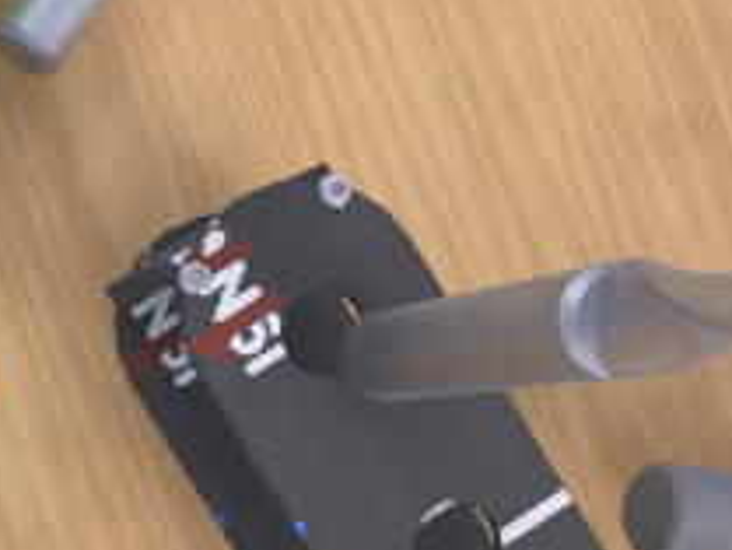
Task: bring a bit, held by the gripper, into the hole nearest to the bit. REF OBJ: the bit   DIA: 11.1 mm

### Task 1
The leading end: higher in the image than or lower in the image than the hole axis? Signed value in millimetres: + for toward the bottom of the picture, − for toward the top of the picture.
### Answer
4
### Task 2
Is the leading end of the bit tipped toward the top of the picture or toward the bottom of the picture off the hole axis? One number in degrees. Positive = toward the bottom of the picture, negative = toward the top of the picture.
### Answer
0.0
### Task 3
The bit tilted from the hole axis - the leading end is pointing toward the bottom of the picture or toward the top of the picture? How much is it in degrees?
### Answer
0.0°
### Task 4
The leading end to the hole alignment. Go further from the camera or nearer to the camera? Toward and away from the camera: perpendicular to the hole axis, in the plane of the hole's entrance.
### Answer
Nearer
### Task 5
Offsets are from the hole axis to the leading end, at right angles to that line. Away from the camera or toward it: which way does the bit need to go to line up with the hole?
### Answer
toward
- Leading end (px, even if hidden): (382, 356)
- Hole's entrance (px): (325, 332)
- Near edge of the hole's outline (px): (281, 340)
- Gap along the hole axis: 3 mm
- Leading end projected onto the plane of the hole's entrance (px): (371, 358)
